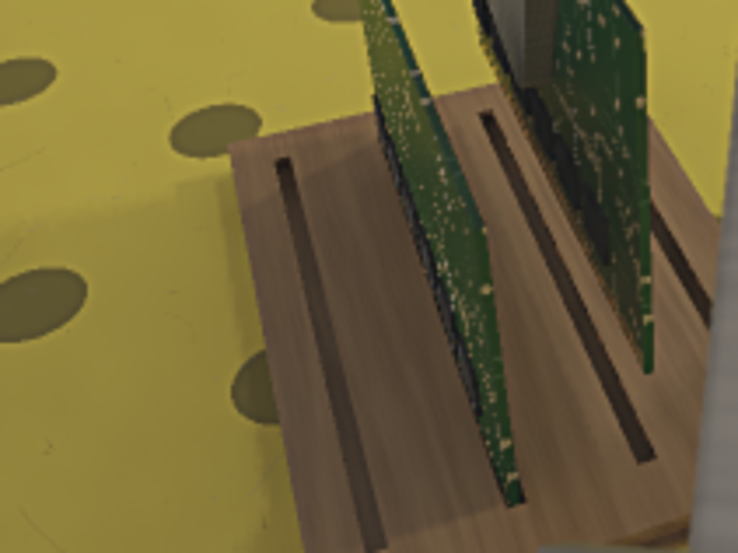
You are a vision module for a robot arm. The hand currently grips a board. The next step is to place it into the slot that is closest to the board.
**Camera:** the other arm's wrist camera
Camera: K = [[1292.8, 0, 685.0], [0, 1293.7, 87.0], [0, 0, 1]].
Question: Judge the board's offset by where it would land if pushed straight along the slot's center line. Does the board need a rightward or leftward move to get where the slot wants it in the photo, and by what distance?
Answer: Leftward, 1 mm

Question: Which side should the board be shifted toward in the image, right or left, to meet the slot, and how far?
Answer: Left, 1 mm

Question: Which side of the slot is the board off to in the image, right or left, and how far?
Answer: Right, 1 mm

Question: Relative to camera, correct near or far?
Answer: Near

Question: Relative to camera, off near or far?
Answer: Far

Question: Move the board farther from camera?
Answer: No
